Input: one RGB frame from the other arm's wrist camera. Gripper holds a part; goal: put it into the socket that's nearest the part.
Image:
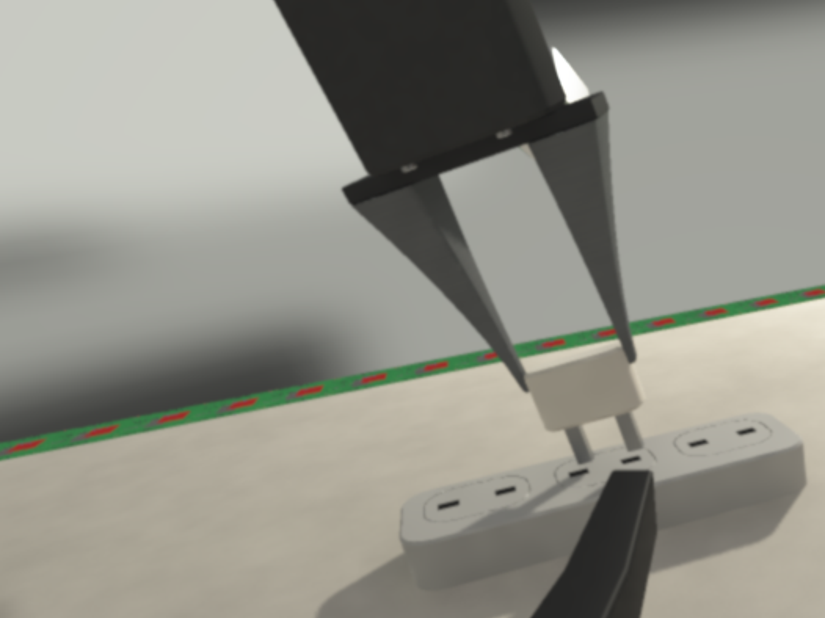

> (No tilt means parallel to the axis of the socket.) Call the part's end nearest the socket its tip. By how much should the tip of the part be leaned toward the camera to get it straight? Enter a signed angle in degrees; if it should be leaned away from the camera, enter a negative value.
-6°

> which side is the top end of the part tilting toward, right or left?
left

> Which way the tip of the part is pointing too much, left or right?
It points too much to the right.

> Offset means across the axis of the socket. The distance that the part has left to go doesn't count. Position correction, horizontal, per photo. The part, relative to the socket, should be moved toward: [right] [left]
Left

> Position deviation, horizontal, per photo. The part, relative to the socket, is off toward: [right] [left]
Right
